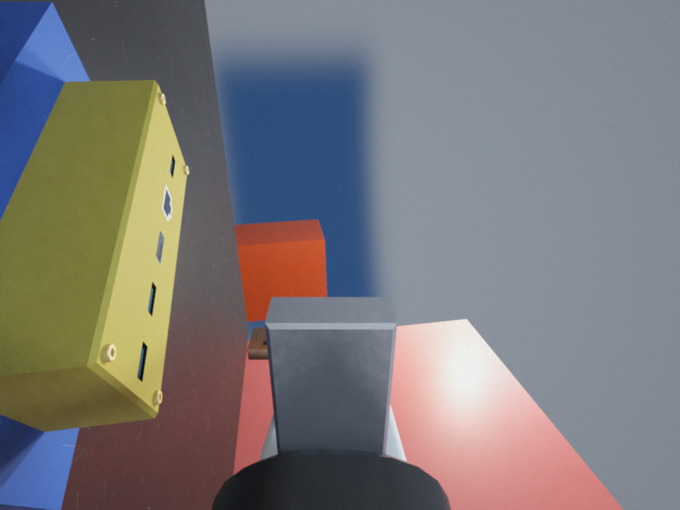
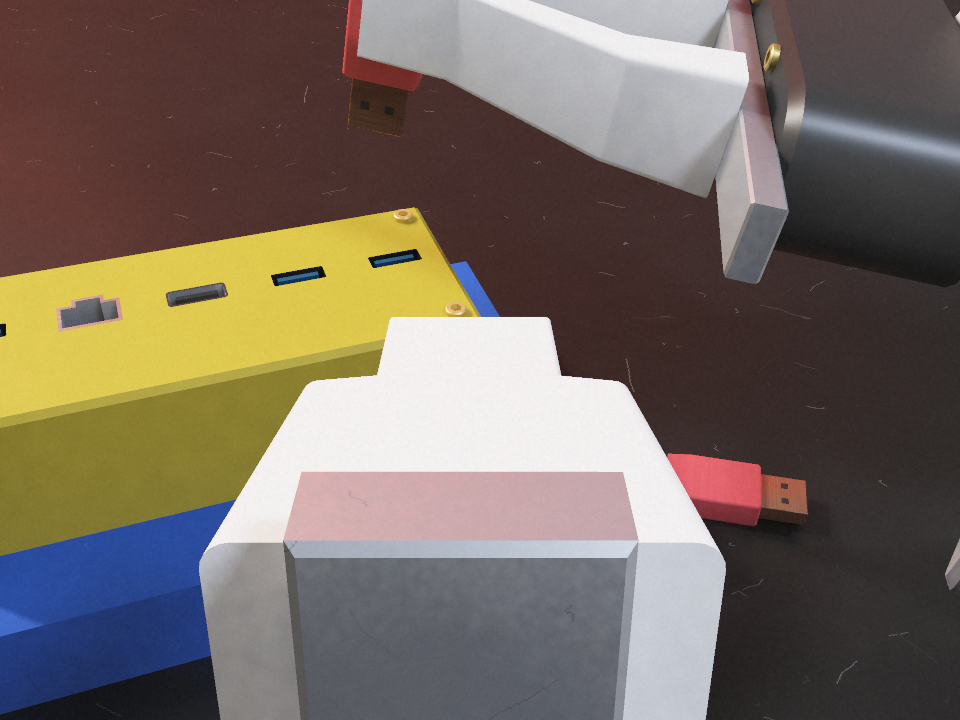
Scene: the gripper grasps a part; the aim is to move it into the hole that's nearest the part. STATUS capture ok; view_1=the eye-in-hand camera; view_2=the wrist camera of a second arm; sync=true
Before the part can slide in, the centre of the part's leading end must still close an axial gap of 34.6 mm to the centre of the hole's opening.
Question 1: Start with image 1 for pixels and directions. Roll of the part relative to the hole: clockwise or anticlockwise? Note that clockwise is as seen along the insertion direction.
Clockwise
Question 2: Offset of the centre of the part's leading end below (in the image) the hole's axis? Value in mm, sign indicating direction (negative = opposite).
-2.2
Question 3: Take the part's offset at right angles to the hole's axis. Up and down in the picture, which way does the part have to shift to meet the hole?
Down
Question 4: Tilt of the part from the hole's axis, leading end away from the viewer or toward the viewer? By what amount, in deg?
Away, 6°
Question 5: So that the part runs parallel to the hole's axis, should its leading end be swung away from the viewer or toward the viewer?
Toward
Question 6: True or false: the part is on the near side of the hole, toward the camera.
False
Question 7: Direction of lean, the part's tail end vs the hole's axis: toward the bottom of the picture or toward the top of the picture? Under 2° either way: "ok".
Down
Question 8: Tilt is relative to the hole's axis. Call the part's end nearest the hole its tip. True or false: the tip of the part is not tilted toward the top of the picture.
False
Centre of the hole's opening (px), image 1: (142, 361)
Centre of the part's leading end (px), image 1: (251, 343)
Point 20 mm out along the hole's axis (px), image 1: (205, 354)
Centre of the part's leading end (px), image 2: (376, 127)
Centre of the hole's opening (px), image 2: (395, 258)
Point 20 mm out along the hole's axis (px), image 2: (392, 185)
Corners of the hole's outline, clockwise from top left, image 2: (367, 257), (416, 248), (422, 259), (372, 268)
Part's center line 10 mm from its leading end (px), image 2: (381, 85)
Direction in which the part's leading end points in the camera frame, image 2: [-0.17, 0.75, 0.64]
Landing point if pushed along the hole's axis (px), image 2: (381, 257)
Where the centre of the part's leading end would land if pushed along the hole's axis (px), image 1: (145, 354)
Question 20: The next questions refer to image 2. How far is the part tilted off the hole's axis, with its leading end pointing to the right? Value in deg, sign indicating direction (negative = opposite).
-8
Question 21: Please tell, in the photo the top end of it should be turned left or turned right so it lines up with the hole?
left
